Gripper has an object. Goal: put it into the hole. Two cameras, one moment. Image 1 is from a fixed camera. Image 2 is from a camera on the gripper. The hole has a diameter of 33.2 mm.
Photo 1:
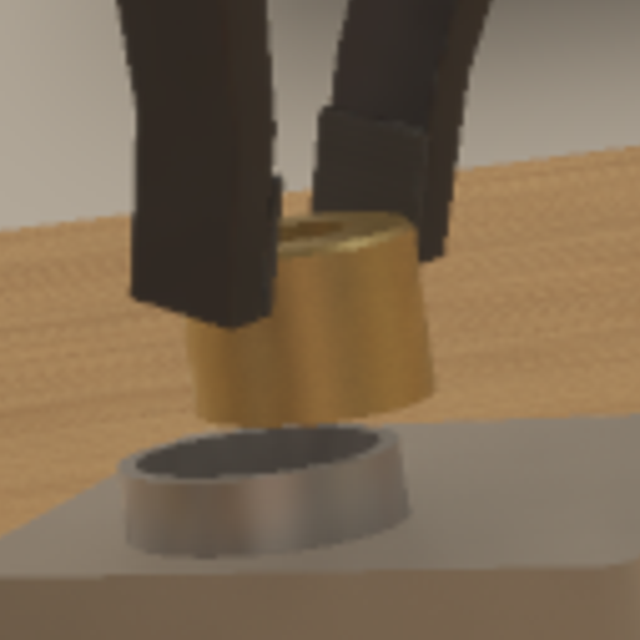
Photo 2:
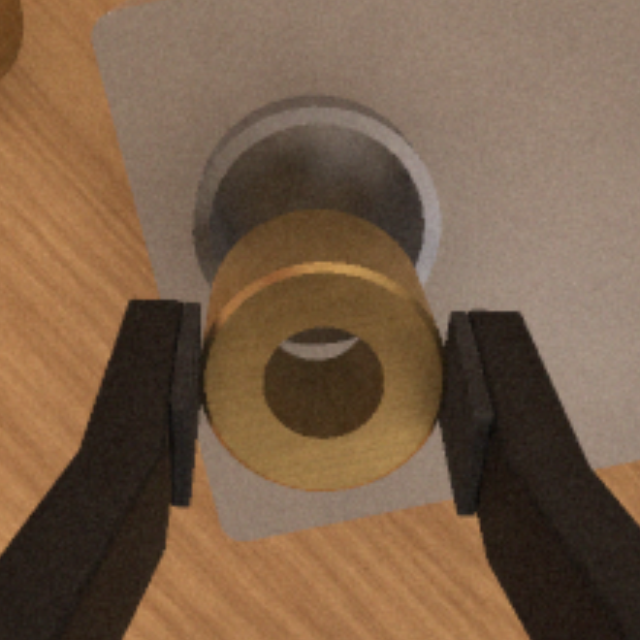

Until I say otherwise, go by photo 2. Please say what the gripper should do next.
Shift the object 2.3 mm to the right and 10.4 mm nearer to the camera. Then slide it straight in.
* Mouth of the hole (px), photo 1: (256,451)
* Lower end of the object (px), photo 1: (314,400)
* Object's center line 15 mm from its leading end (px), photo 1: (299,291)
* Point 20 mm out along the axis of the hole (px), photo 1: (236,307)
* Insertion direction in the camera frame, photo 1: [0.14, 0.99, 0.01]
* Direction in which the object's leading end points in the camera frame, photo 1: [0.15, 0.99, 0.03]
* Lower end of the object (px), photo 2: (316,311)
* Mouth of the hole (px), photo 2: (316,228)
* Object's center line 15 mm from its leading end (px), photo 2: (320,356)
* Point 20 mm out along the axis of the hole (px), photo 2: (325,273)
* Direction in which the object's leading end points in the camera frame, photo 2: [0.01, -0.24, 0.97]
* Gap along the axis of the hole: 7.2 mm
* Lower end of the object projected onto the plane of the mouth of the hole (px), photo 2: (313,294)
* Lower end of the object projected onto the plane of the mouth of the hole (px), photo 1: (322,453)
